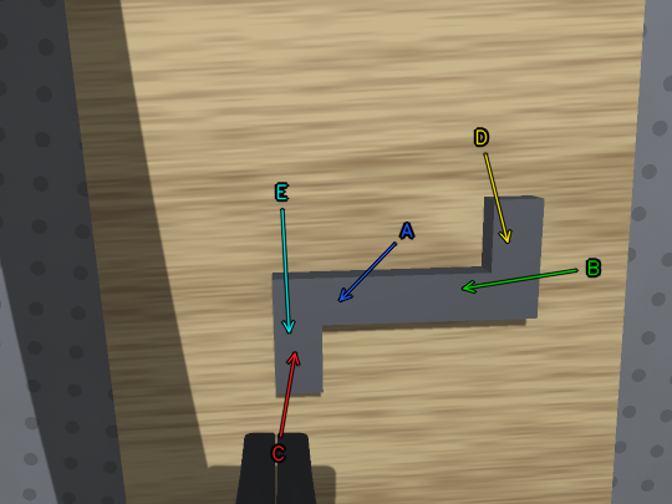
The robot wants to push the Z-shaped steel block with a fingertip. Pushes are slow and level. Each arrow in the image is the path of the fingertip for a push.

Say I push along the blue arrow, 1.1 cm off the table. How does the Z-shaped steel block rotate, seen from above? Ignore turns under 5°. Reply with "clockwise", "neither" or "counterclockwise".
counterclockwise
